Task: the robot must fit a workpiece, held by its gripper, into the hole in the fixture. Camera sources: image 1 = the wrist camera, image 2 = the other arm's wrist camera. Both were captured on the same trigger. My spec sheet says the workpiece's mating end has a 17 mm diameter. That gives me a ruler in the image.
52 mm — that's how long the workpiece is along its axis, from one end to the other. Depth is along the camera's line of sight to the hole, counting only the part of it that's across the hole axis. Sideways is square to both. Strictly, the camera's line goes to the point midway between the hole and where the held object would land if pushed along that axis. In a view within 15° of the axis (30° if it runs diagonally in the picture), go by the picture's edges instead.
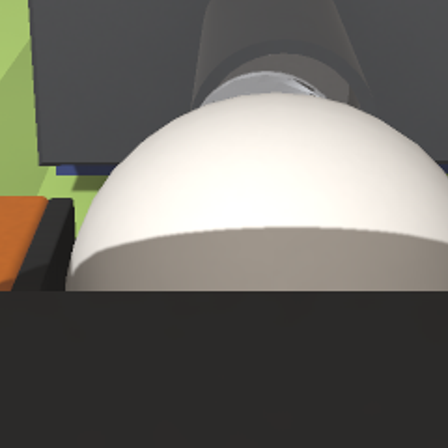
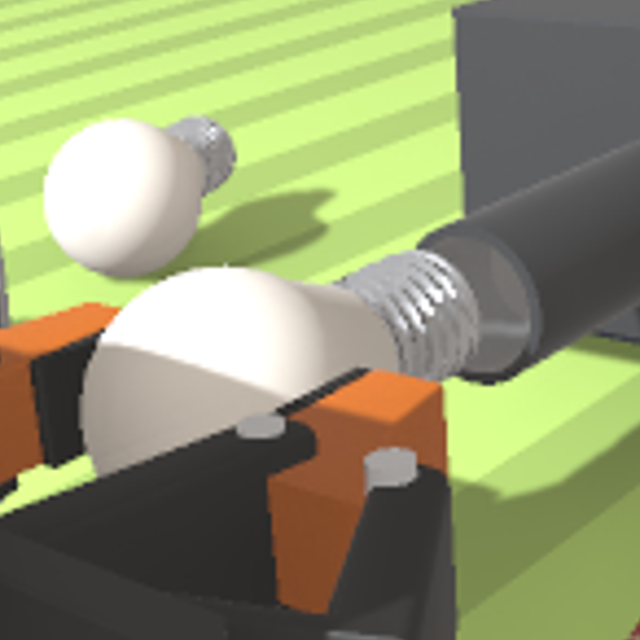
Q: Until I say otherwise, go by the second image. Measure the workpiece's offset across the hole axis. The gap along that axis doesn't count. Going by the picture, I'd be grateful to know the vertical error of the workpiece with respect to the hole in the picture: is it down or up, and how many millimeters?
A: Up, 1.6 mm

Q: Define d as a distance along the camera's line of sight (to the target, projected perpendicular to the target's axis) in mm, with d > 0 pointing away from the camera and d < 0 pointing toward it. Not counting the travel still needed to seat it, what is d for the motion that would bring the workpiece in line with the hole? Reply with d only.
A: -1.5

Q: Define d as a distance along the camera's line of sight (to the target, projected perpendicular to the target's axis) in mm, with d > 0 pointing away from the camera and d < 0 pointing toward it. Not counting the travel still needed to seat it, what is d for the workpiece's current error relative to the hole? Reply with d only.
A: 1.5
